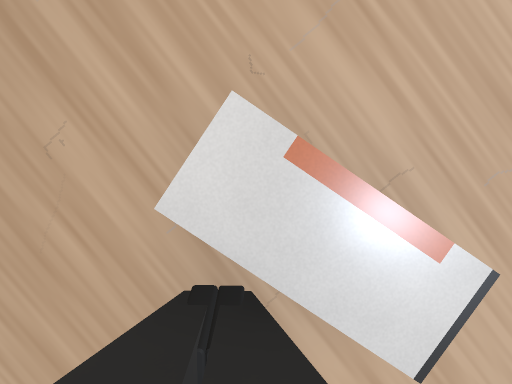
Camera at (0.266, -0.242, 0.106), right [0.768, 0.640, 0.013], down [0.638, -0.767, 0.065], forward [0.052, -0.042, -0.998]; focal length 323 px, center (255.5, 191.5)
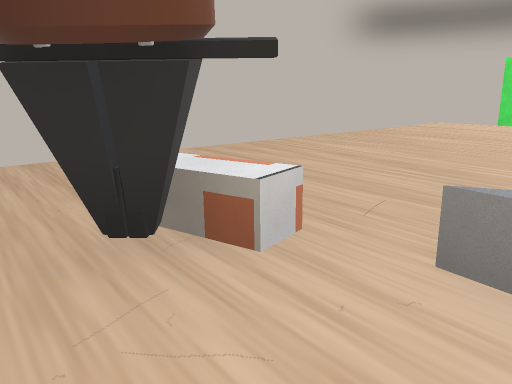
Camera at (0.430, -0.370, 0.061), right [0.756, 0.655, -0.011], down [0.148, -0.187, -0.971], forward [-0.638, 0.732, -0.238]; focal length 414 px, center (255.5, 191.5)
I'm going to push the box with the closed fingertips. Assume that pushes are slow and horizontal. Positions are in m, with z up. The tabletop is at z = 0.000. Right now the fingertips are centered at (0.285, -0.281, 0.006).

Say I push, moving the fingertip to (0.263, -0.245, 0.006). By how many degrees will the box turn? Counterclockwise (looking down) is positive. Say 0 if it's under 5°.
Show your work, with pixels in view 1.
The push goes from (218, 305) to (238, 174).
In view 1, it goes mostly up.
The center of mass is at (317, 231). Projected to the push's height, it's at (311, 225).
The push's line passes left of the center of mass.
Pushing up, left of the center of mass, turns it clockwise.
Answer: -38
